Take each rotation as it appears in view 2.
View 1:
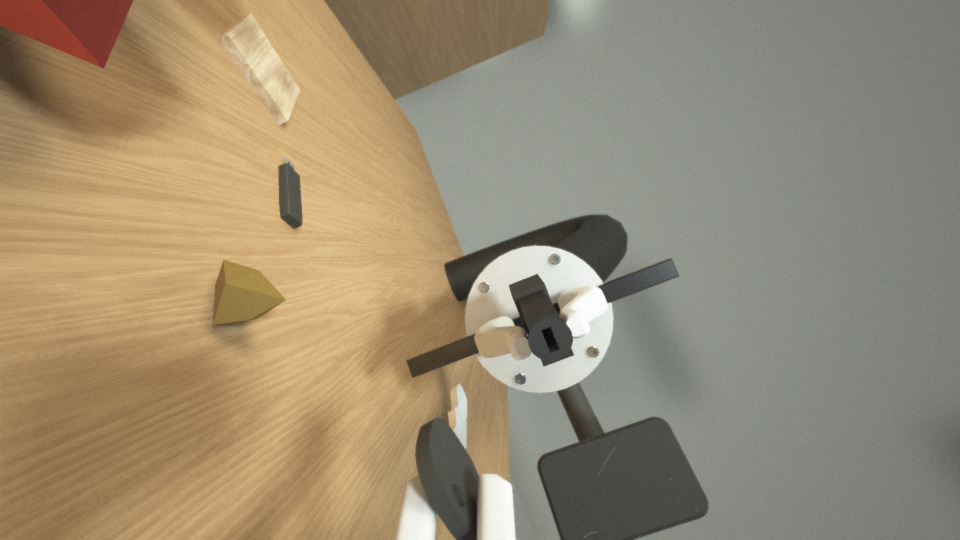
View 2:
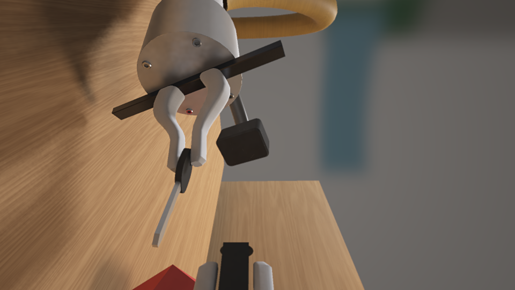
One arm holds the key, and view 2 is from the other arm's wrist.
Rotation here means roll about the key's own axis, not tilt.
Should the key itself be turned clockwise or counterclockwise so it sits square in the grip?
counterclockwise
